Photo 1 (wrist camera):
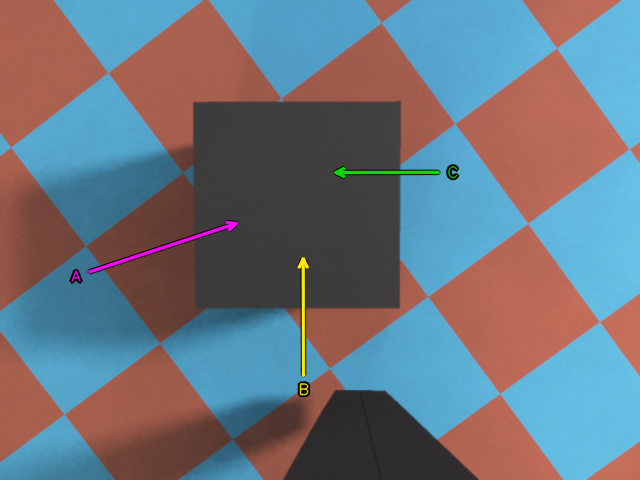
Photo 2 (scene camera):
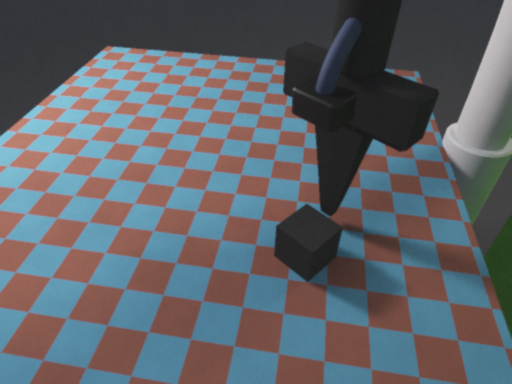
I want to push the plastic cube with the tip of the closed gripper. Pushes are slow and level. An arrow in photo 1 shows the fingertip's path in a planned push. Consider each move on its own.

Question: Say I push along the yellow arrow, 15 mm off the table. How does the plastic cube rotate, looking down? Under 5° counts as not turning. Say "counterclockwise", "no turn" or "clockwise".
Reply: no turn

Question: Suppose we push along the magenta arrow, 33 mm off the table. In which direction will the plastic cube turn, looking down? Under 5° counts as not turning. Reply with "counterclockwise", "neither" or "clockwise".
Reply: neither
